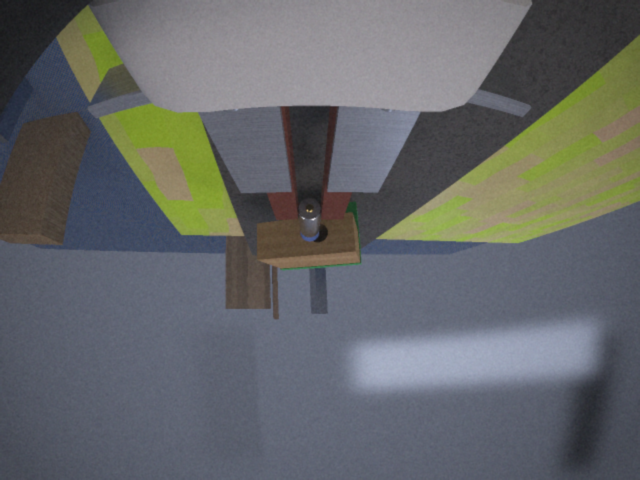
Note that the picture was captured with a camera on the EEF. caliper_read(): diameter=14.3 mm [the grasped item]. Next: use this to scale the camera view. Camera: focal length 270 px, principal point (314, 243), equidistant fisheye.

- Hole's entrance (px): (318, 232)
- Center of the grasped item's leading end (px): (309, 232)
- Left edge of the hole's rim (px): (308, 233)
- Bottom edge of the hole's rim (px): (318, 242)
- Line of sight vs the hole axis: 19 degrees
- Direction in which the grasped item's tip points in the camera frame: [-0.02, 0.25, 0.97]
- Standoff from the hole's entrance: 1.7 mm
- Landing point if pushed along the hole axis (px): (310, 233)
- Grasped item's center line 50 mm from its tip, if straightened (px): (289, 211)
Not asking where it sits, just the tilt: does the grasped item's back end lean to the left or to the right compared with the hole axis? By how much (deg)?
Right, 14 degrees
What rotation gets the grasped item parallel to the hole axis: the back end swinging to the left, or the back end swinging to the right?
Left
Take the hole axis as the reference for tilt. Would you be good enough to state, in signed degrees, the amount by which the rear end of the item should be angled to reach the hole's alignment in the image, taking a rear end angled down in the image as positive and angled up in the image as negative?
+2°
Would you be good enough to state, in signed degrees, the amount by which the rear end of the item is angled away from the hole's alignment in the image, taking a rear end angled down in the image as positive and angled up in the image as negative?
-2°
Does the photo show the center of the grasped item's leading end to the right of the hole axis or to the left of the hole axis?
Left
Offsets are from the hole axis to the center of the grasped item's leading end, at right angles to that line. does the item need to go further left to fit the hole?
no
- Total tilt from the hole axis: 14 degrees
